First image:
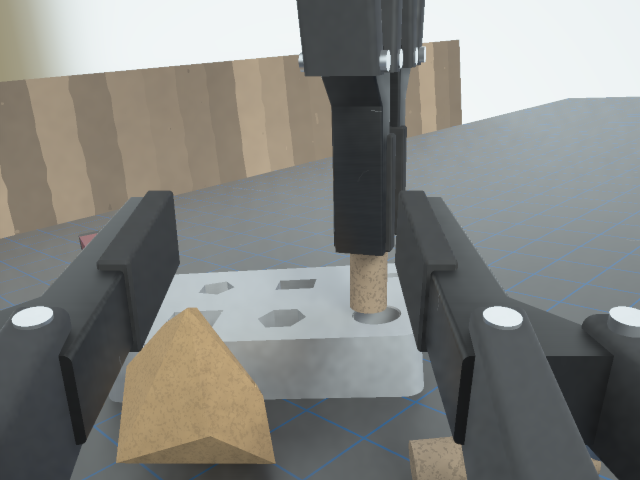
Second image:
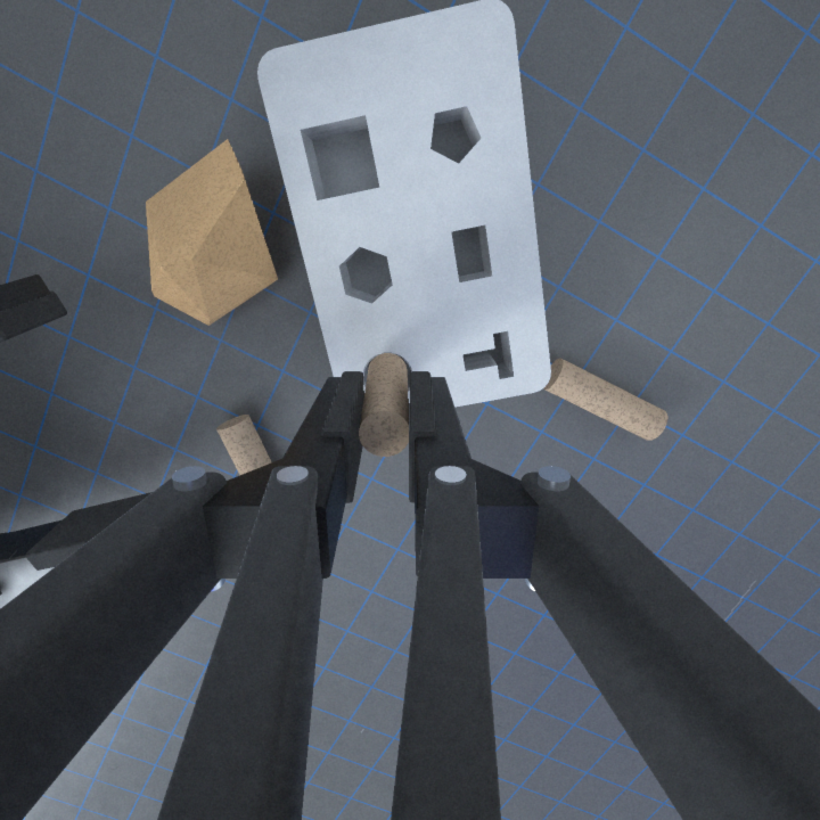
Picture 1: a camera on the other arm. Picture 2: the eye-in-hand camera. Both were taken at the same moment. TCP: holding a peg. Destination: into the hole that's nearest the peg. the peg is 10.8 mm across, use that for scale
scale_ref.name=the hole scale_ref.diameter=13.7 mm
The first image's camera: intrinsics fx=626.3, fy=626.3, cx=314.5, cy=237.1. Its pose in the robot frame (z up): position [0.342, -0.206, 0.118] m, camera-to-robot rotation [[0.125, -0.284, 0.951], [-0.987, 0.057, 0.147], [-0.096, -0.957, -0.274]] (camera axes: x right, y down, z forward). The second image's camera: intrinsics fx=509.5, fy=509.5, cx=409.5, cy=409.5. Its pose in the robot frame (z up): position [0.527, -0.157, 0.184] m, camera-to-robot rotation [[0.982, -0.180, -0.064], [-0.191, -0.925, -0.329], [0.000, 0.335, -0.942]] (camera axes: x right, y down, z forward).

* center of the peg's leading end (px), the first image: (368, 306)
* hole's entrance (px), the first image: (376, 314)
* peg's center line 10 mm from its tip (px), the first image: (368, 274)
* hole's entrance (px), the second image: (387, 377)
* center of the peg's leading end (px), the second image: (387, 371)
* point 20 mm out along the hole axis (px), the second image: (384, 399)
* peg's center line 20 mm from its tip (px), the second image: (386, 399)
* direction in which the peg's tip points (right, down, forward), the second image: [-0.02, -0.41, 0.91]
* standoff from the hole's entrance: 2.4 mm
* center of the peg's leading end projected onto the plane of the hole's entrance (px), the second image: (388, 369)
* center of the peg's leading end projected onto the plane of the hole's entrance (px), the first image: (368, 313)
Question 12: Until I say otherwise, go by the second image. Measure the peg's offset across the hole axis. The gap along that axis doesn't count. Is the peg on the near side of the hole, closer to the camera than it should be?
Yes
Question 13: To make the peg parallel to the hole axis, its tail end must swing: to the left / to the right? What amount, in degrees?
2.1° left
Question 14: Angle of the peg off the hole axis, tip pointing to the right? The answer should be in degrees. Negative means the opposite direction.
-2.1
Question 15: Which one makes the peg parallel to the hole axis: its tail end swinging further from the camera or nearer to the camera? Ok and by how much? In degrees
4.3° nearer
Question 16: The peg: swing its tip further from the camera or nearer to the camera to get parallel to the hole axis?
further
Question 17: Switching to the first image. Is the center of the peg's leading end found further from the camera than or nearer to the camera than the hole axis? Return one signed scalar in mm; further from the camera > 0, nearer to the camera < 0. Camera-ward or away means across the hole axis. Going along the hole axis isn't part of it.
+0.7
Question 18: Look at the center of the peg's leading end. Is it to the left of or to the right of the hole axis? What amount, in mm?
2.3 mm left
